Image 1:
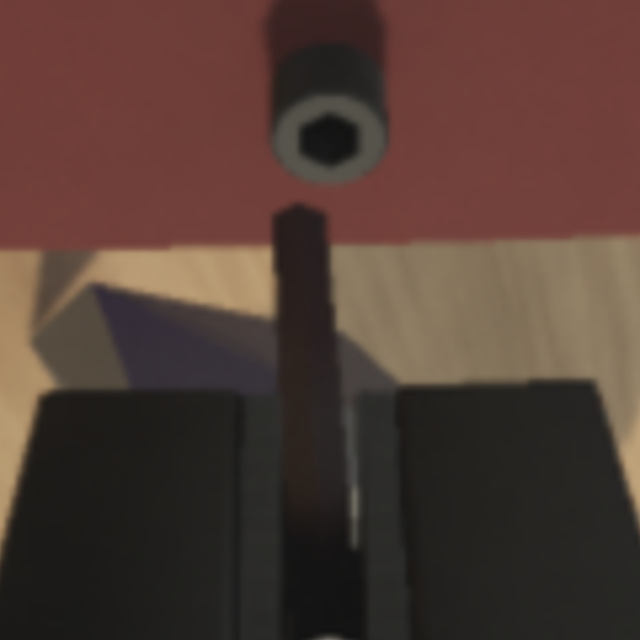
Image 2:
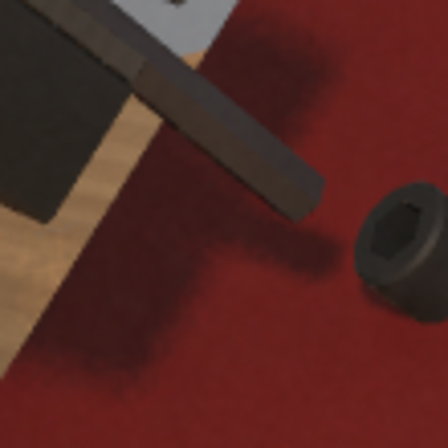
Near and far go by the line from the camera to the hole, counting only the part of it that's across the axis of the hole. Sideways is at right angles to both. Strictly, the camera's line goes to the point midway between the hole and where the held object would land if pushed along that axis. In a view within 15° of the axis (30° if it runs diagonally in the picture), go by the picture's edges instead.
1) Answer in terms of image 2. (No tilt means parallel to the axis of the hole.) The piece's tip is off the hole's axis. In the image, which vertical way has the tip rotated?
Down

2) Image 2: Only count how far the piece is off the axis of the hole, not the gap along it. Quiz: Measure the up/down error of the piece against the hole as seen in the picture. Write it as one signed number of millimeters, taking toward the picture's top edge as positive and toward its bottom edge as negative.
-2.0 mm
